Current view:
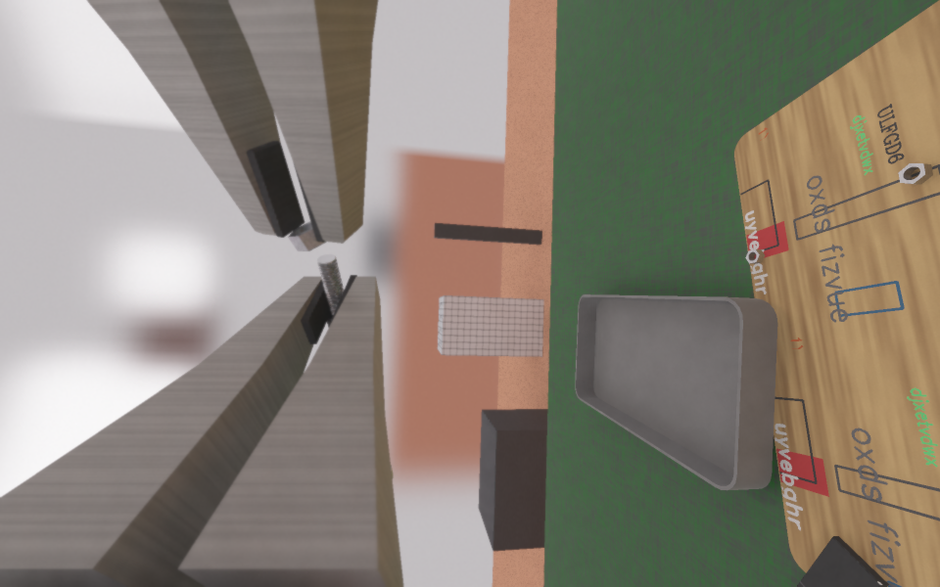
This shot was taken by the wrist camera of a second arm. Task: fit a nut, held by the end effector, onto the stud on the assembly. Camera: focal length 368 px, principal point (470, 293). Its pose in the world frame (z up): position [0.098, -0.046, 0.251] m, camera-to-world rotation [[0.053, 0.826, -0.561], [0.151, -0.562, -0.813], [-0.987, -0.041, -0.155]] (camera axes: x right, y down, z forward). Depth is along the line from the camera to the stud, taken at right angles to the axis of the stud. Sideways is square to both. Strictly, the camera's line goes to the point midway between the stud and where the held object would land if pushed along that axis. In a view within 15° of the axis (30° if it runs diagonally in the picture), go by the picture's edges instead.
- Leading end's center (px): (315, 242)
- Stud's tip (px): (326, 258)
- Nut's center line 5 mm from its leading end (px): (306, 228)
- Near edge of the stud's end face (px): (327, 262)
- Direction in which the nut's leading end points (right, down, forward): [0.33, 0.78, 0.54]
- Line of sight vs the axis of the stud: 62.3 degrees
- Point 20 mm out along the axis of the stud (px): (310, 196)
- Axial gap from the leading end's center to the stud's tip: 7.0 mm
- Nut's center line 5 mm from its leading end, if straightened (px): (311, 227)
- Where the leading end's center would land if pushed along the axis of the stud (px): (321, 263)

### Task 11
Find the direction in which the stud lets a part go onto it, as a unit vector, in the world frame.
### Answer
[0.35, -0.93, -0.12]

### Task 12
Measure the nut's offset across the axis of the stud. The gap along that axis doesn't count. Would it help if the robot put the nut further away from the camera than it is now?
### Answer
Yes

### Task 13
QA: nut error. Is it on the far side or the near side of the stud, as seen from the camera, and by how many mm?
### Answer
Near side, 2.4 mm

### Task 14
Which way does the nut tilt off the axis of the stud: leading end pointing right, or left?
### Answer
Right

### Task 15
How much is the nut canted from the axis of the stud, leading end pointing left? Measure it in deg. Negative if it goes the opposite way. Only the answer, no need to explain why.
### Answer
-17.0

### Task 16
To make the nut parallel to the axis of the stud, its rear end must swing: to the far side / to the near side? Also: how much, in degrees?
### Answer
8.9 degrees to the near side

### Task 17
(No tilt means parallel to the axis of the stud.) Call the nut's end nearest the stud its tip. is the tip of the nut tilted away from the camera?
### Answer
no

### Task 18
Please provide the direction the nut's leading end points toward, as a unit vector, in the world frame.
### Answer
[0.36, -0.82, -0.44]
